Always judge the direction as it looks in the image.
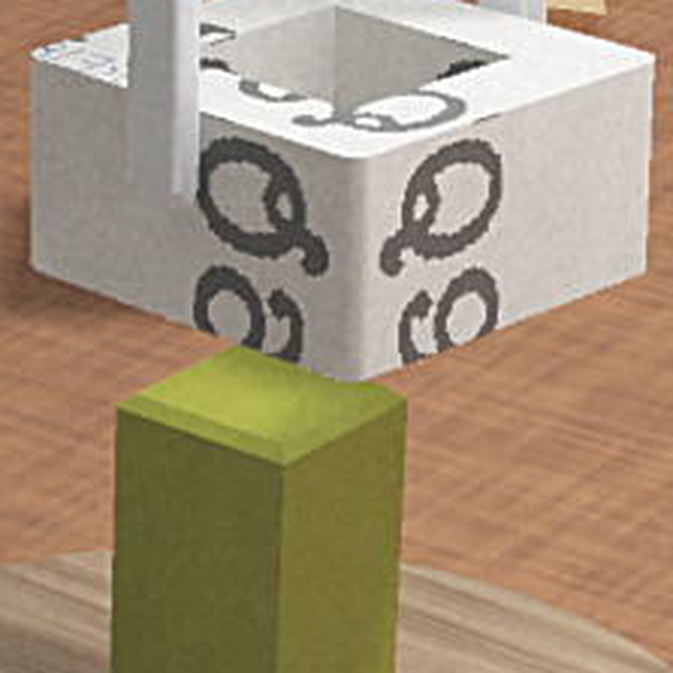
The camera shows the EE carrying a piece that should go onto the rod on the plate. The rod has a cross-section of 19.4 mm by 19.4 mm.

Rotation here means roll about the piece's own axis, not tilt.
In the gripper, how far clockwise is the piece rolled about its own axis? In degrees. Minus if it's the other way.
-2
